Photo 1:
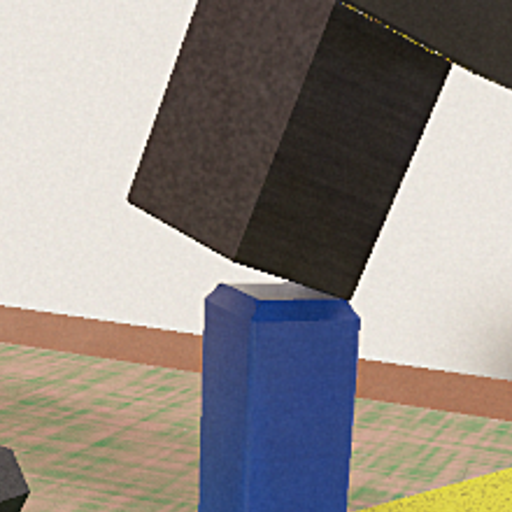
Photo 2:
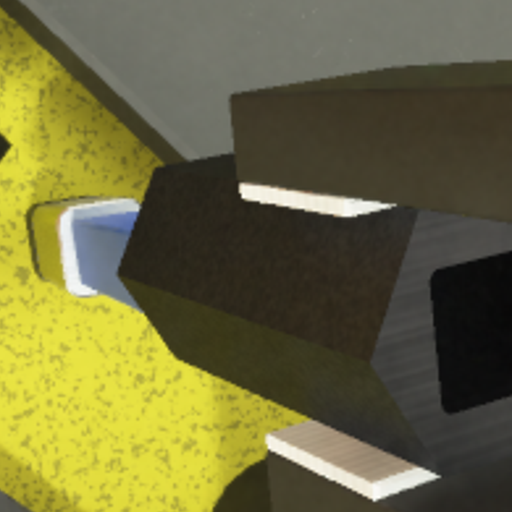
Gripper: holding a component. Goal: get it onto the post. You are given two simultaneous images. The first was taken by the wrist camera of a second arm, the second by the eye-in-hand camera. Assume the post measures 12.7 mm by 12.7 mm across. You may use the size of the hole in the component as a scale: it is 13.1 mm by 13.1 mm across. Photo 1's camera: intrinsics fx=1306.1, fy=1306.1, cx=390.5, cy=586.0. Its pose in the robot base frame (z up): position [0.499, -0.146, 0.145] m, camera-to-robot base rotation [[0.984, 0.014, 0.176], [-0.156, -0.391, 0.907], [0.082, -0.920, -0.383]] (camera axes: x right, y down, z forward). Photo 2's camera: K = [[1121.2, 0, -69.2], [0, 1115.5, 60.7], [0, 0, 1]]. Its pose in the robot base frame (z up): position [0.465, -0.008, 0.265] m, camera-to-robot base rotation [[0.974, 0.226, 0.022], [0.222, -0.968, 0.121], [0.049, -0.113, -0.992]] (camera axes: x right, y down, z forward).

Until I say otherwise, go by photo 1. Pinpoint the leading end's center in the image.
(245, 244)
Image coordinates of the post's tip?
(282, 290)
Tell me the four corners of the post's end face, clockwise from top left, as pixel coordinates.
(215, 281), (304, 280), (351, 299), (257, 301)
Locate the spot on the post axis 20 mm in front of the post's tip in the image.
(292, 84)
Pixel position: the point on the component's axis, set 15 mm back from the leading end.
(301, 103)
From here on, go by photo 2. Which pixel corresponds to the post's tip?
(225, 279)
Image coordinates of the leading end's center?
(210, 252)
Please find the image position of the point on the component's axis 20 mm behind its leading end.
(320, 282)
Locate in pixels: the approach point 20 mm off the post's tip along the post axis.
(281, 293)
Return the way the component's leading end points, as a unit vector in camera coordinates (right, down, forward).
[-0.36, 0.00, 0.93]
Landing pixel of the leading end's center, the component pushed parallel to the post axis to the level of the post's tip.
(201, 250)
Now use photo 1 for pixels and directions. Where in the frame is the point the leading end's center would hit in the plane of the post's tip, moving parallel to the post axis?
(244, 283)
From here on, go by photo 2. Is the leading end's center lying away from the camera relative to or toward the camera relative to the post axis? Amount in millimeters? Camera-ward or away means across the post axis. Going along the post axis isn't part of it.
3.8 mm toward
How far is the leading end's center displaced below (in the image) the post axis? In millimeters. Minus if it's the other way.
-2.9
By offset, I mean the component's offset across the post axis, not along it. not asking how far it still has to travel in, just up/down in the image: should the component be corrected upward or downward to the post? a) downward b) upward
a
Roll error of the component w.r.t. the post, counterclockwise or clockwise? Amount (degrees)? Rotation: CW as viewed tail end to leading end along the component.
0.1 deg clockwise
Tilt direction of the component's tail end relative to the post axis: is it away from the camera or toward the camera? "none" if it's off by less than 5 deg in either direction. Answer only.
Away
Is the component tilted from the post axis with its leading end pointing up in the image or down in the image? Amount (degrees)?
2.0 deg up
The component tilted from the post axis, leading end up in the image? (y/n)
Yes
